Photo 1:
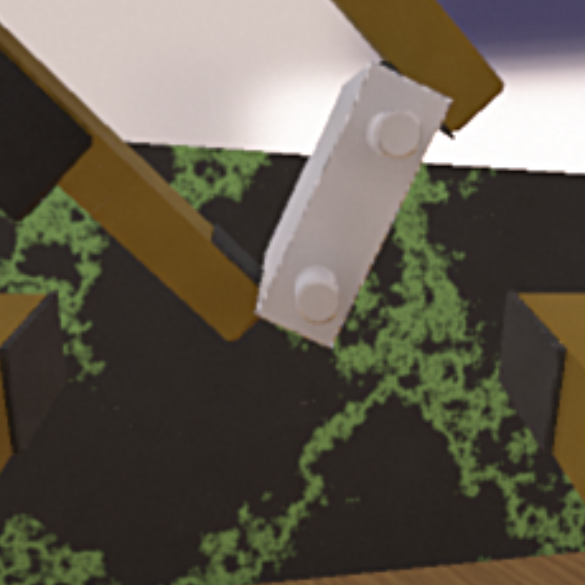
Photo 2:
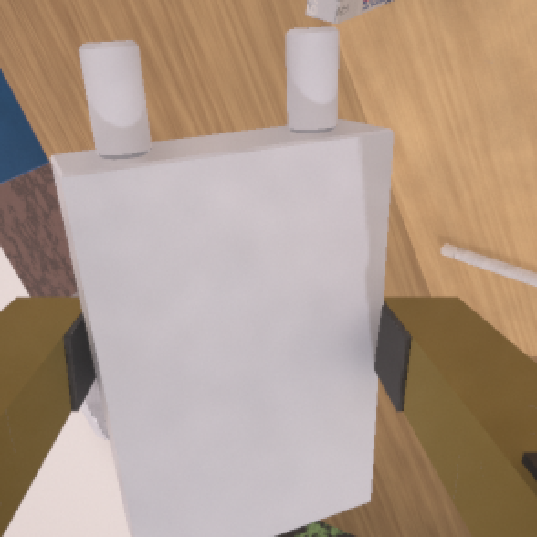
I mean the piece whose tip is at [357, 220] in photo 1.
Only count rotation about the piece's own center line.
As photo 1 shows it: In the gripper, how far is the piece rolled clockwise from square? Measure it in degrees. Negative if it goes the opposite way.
-21
